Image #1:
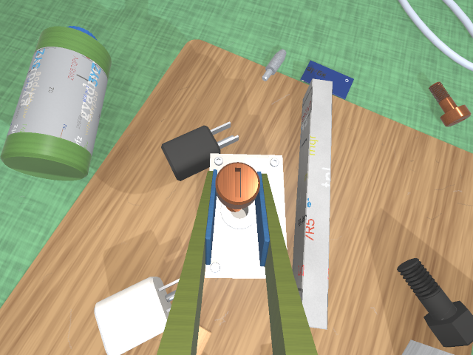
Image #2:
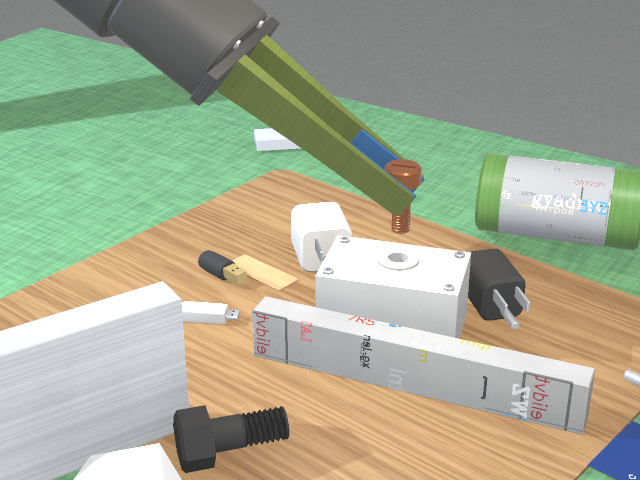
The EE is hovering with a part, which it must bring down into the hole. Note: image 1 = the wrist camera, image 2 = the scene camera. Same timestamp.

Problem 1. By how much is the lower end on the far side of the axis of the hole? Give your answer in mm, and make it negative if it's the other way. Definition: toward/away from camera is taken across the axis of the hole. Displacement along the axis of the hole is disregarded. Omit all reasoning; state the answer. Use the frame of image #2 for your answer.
+3.6
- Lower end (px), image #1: (234, 203)
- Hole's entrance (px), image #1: (239, 209)
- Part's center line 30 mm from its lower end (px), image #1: (237, 187)
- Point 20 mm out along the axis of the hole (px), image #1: (241, 201)
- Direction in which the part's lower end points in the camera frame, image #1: [-0.05, 0.33, 0.94]
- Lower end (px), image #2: (400, 229)
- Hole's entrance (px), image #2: (398, 257)
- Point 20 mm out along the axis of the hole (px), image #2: (399, 224)
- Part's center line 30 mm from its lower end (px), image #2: (402, 178)
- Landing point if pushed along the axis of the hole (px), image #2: (399, 254)
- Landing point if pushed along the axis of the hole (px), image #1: (233, 209)
